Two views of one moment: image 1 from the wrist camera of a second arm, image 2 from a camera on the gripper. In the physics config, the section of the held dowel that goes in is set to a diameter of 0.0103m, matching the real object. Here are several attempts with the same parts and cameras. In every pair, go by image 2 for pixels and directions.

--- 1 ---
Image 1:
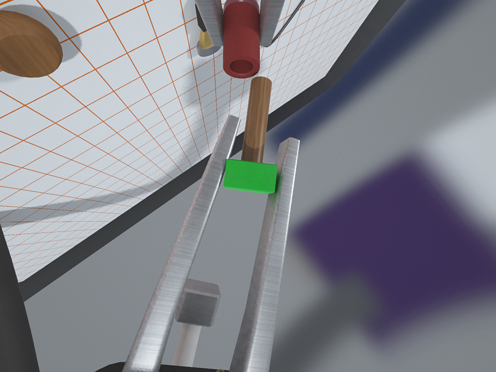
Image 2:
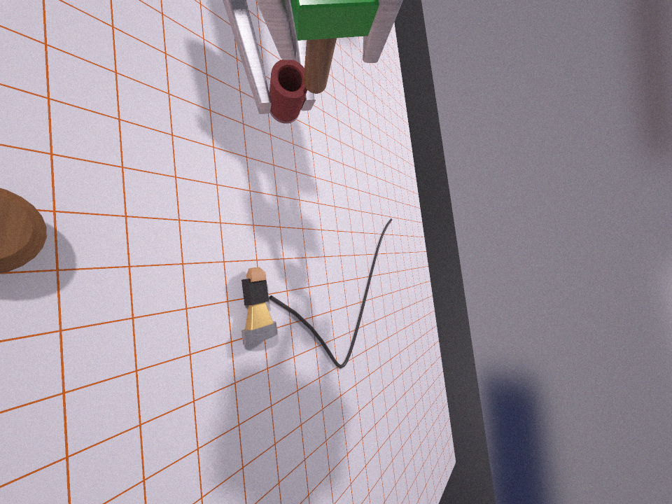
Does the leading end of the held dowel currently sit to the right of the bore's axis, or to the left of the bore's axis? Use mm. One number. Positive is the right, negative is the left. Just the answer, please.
11
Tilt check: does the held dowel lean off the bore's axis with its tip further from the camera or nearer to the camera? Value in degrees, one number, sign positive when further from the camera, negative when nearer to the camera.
2
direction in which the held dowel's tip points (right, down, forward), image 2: [-0.16, -0.03, 0.99]

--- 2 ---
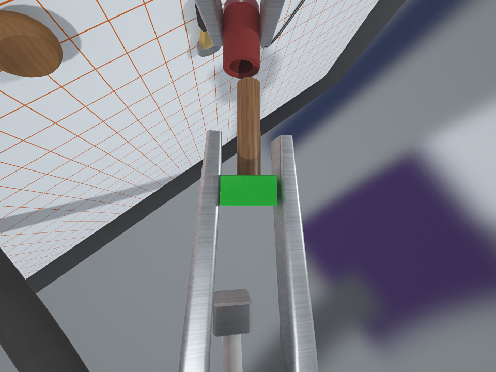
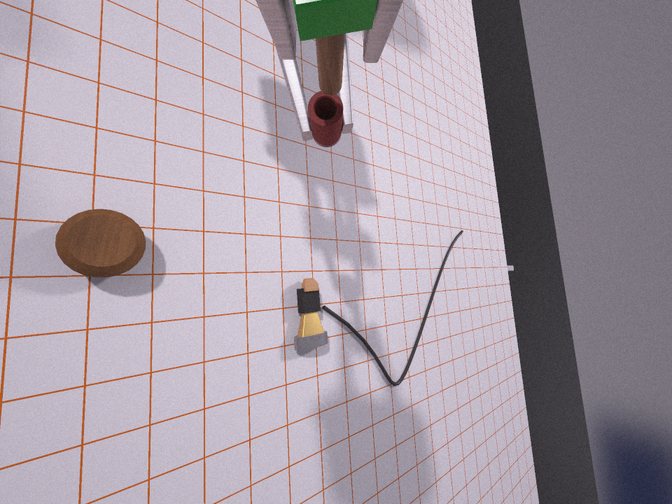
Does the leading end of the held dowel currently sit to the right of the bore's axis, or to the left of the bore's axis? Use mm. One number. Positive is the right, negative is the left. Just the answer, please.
3
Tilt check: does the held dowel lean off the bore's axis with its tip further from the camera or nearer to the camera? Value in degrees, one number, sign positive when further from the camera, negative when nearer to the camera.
0
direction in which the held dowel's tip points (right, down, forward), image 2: [-0.01, 0.00, 1.00]

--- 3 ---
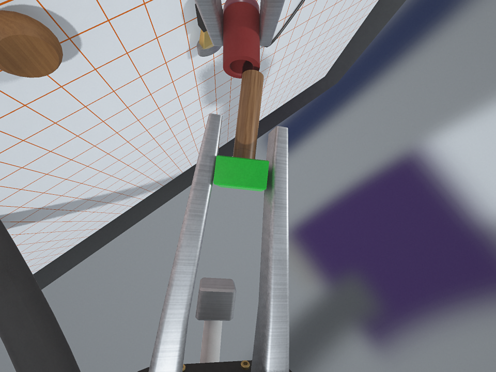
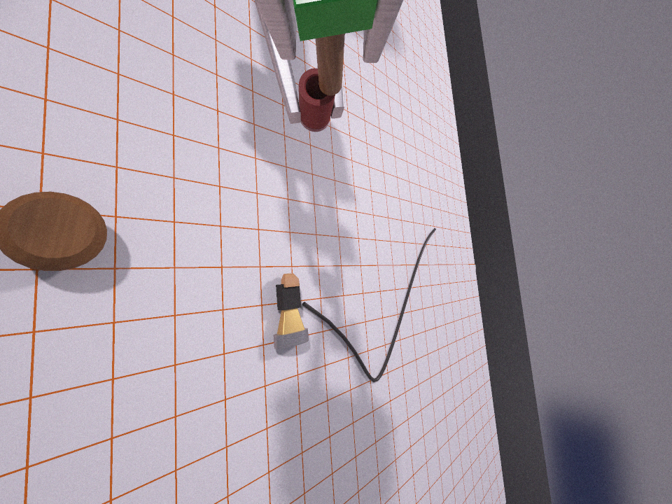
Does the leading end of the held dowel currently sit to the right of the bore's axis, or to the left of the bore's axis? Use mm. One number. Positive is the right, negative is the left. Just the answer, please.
6
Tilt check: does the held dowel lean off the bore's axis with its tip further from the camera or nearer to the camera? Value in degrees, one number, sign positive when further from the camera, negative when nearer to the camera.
1
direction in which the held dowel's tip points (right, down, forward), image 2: [-0.01, 0.00, 1.00]

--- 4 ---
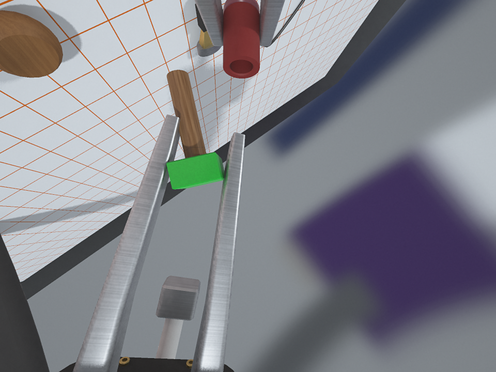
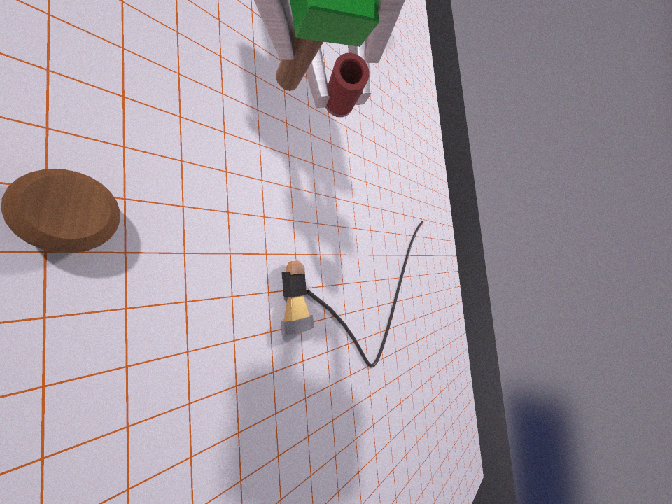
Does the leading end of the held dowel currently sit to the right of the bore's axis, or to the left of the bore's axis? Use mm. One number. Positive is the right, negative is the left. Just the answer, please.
-27
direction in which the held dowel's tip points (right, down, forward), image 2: [-0.42, -0.03, 0.91]

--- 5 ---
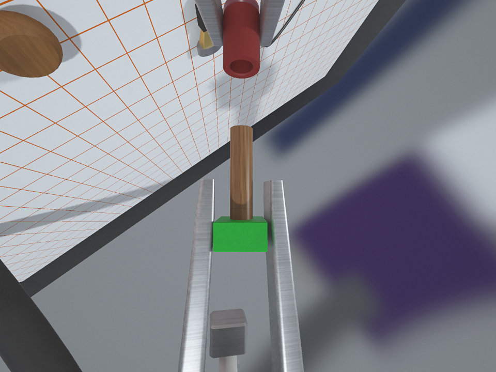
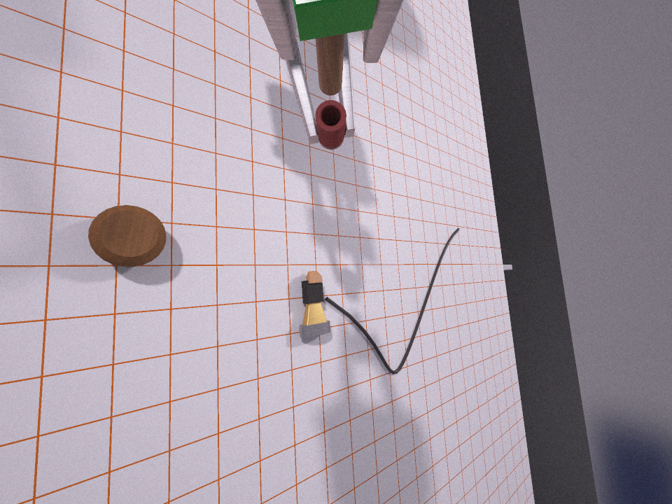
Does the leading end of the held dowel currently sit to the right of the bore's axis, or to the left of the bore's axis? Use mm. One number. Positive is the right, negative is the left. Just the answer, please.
0
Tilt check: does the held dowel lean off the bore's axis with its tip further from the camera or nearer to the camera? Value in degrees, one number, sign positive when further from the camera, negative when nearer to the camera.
0
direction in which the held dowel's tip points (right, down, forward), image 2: [-0.01, 0.00, 1.00]

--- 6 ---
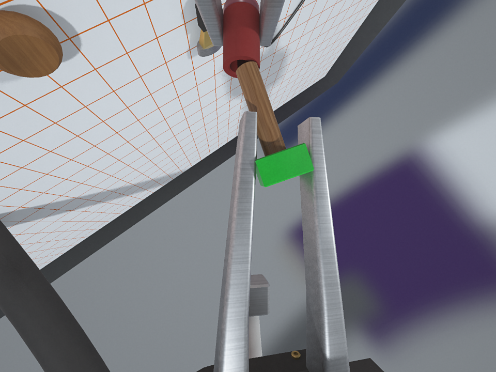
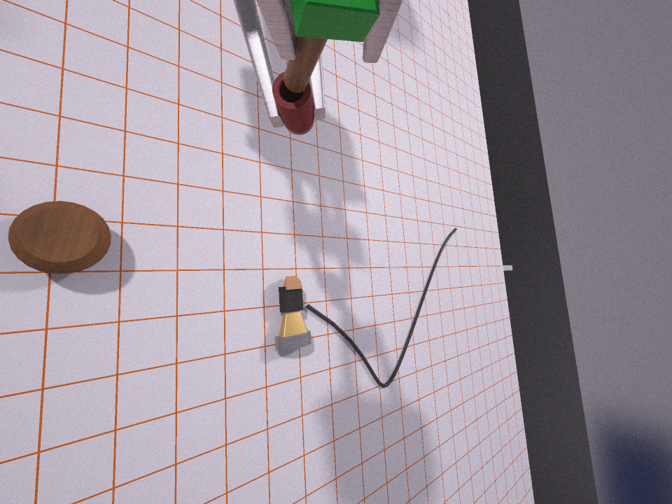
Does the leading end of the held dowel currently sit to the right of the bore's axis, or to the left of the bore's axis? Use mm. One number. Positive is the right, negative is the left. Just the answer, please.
3
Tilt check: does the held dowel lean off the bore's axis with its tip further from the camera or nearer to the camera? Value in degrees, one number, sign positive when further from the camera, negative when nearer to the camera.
5
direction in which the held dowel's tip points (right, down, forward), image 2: [-0.35, -0.01, 0.94]
